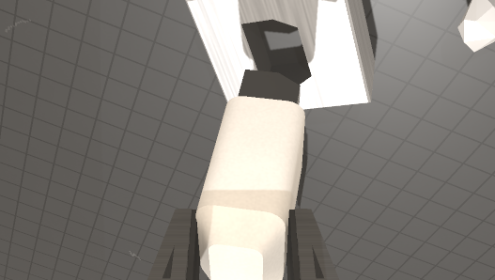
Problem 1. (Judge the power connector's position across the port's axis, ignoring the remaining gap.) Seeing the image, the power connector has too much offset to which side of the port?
The right
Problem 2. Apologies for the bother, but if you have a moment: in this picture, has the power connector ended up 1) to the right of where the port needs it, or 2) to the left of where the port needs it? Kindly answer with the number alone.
1
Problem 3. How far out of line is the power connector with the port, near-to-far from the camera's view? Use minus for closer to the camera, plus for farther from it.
+3.6 mm
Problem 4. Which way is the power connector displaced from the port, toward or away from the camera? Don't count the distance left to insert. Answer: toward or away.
away
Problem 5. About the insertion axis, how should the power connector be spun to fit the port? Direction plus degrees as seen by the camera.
CCW 16°
